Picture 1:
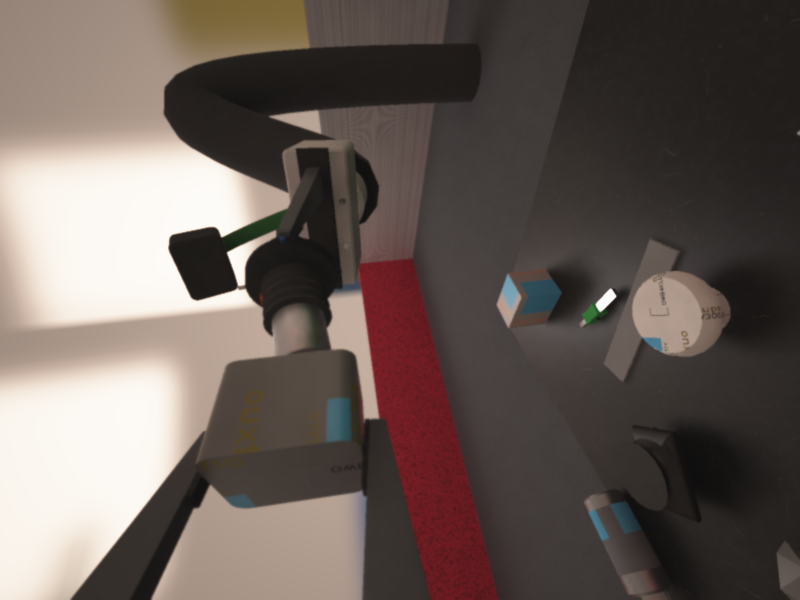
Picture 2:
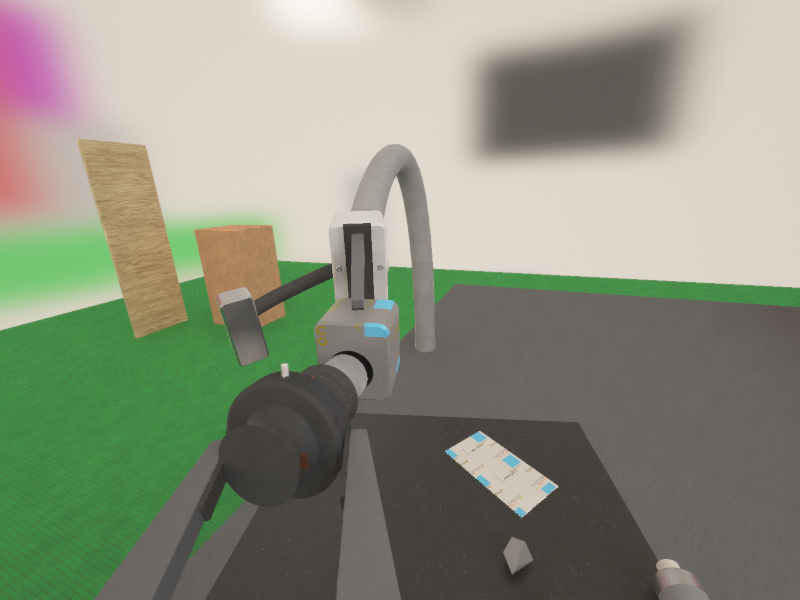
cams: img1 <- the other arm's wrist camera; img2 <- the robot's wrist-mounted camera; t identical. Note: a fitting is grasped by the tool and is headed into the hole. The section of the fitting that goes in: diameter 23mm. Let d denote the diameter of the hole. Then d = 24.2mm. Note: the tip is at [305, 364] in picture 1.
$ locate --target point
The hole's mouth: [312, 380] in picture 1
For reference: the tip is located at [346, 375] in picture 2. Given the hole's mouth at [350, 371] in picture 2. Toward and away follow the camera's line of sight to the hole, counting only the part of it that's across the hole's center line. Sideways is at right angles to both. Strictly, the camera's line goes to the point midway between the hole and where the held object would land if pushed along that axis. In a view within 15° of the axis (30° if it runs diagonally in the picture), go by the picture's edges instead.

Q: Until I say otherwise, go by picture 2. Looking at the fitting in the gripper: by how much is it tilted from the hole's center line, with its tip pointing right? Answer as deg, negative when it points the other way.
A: 10

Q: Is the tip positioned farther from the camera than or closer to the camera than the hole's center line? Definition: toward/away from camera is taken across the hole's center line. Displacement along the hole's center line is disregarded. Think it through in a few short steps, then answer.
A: Picture 2: tip at [346, 375], hole at [350, 371]
Picture 1: tip at [305, 364], hole at [312, 380]
Let g be the gap along the axis, d the offset away from picture 2's camera, and s the offset to the right in picture 2
s ≈ -0.9 mm
In picture 2 it looks 2.5 mm out along the axis: 0.59 g + 0.81 d = 2.5
In picture 1 it looks -3.0 mm across the axis (right is positive): 0.78 d + 0.63 s = -3.0
Solving: g = 8.5 mm, d = -3.1 mm
=> Closer

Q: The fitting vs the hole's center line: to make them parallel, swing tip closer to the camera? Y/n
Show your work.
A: Tip at [346, 375]
50 mm back along its center line: [294, 428]
If it were straight, that would be at [309, 449]
The difference has a component of 11.0 px closer to the camera
At about 2.01 px/mm, that's 11.0 / 2.01 = 5.5 mm
Its back end leans asin(5.5 / 50) = 6° that way, so its tip points farther from the camera
=> Yes

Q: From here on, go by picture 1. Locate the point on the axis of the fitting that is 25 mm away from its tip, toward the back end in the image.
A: [298, 319]

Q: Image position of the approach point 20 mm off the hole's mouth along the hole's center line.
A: [314, 342]

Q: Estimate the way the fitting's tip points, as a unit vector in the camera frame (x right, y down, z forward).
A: [0.30, 0.70, -0.64]

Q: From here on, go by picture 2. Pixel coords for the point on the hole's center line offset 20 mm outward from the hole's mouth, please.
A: [339, 394]

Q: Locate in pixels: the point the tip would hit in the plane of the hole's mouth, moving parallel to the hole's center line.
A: [351, 366]

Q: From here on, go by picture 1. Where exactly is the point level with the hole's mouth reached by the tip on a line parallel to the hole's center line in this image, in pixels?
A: [304, 382]
